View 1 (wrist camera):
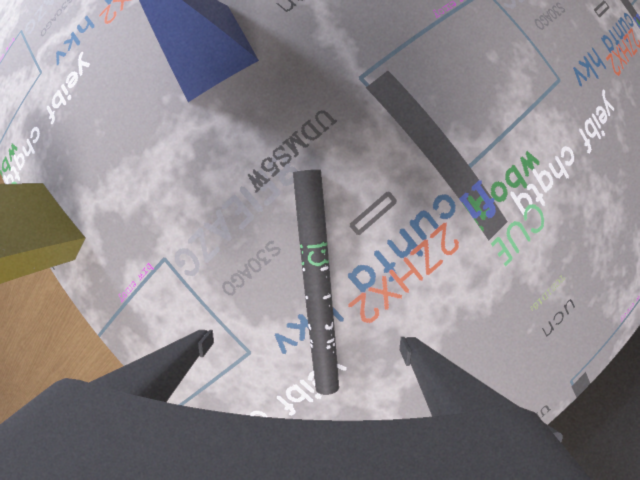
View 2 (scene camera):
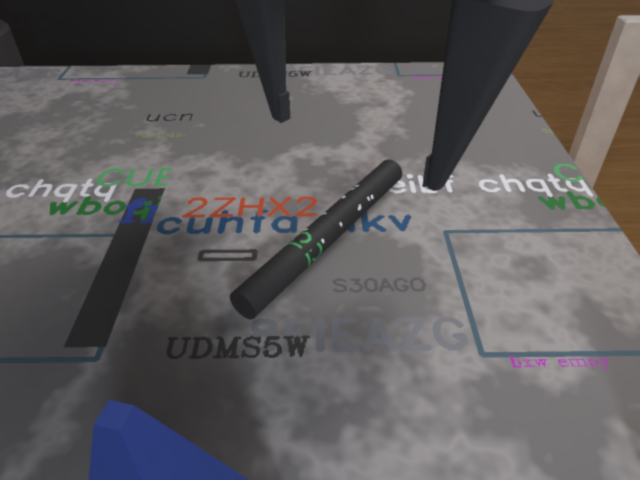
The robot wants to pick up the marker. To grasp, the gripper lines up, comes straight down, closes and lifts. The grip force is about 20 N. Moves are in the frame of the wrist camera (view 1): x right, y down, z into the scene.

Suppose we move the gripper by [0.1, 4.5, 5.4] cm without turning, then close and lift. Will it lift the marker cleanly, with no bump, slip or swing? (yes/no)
yes
